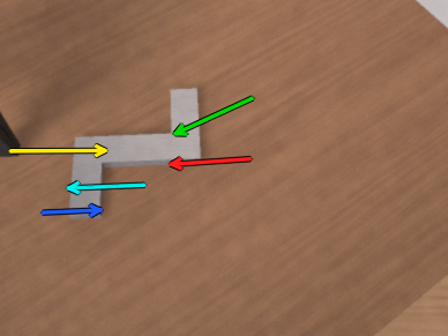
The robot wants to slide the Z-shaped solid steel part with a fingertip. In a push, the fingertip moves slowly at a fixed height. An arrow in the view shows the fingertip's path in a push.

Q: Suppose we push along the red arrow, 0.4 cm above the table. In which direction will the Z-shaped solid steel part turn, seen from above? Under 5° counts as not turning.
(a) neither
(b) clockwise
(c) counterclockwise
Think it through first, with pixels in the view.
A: The push goes from (250, 158) to (171, 164).
In the view, it goes mostly left.
The center of mass is at (138, 150).
The push's line passes below the center of mass.
Pushing left, below the center of mass, turns it clockwise.
Answer: b
